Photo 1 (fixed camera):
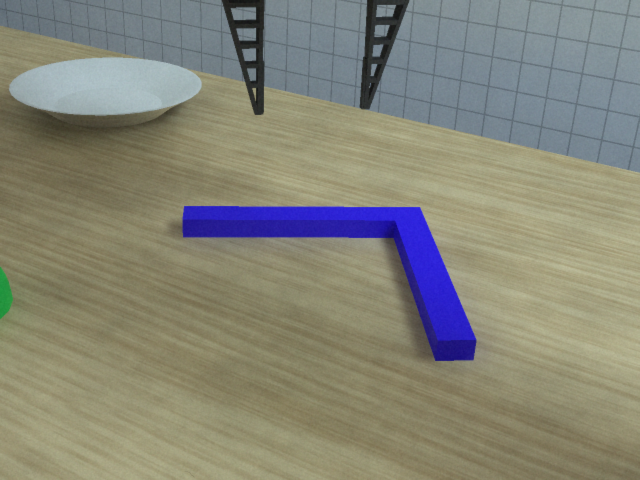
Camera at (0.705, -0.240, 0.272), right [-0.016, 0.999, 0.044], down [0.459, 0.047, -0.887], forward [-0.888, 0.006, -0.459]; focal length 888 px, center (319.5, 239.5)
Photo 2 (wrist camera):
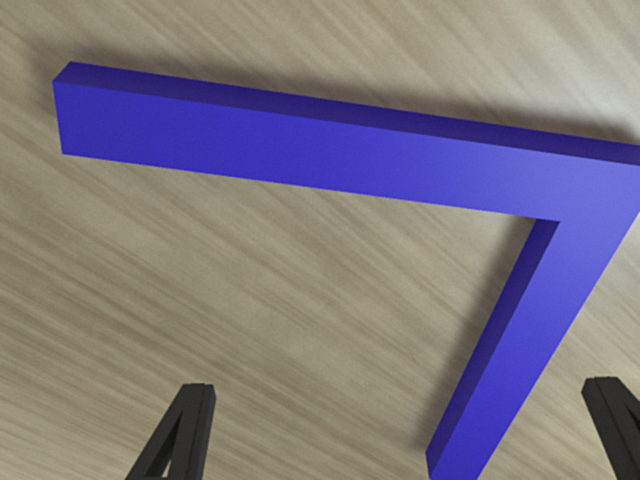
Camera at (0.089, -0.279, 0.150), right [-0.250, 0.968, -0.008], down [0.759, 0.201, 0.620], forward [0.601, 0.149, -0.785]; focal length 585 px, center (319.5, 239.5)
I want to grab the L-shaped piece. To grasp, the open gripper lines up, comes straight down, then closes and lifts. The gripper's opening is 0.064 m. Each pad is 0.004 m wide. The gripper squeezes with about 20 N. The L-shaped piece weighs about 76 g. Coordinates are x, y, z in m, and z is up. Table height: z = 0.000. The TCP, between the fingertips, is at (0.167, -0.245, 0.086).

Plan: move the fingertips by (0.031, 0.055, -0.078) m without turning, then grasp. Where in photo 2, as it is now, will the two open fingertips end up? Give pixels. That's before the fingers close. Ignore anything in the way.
(404, 278) and (602, 274)

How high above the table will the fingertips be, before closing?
0.008 m

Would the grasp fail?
No

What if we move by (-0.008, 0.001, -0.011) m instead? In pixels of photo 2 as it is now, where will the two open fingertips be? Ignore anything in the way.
(236, 315) and (591, 308)

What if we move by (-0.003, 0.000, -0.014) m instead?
(228, 321) and (563, 314)
